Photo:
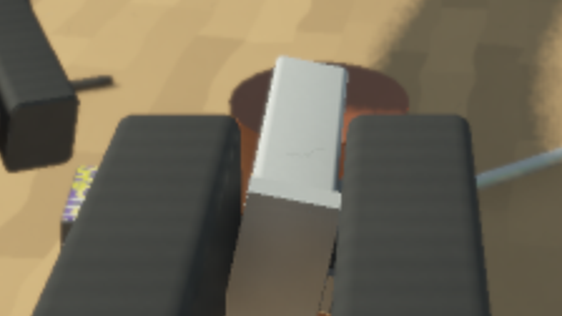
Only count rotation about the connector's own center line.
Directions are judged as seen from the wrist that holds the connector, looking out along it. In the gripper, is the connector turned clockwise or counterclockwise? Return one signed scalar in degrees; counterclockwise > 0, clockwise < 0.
-12
